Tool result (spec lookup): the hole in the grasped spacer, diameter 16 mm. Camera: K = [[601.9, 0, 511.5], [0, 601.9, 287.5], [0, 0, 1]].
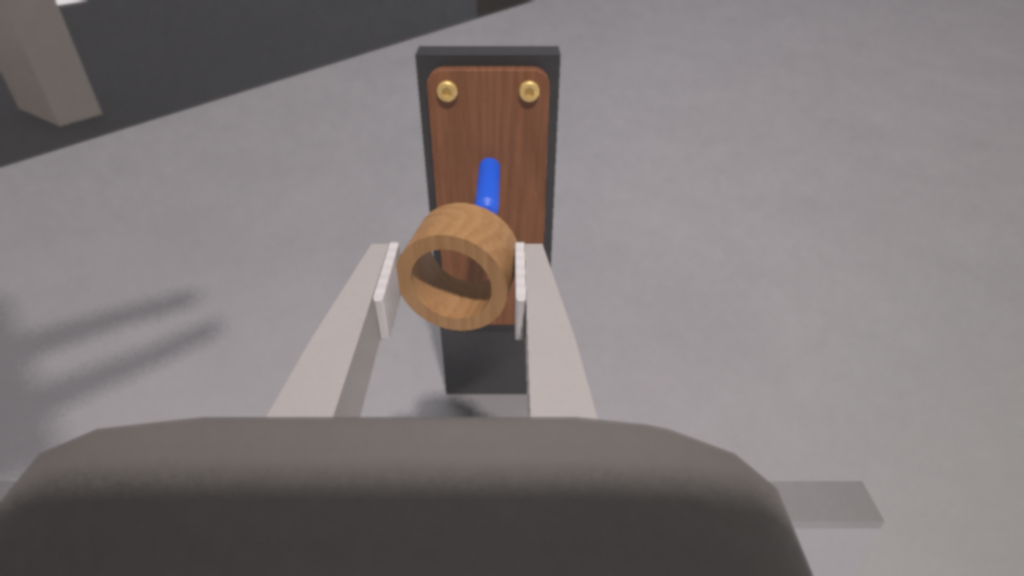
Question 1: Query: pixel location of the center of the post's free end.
[486, 210]

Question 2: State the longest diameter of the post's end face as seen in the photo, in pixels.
13

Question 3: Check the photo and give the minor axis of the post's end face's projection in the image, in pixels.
11

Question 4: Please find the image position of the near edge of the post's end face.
[487, 205]

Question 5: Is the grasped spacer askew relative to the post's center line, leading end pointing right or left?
right

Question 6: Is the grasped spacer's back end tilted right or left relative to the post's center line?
left

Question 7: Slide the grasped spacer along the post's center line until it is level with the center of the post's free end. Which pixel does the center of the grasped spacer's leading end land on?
[474, 185]

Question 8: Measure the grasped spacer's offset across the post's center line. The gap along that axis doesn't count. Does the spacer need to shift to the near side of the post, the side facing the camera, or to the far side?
far

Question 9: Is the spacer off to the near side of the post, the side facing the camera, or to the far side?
near

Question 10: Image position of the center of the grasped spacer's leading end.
[467, 250]

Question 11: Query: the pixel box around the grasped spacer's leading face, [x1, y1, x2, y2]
[416, 202, 519, 293]

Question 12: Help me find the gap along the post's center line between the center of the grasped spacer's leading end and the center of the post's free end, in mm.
29
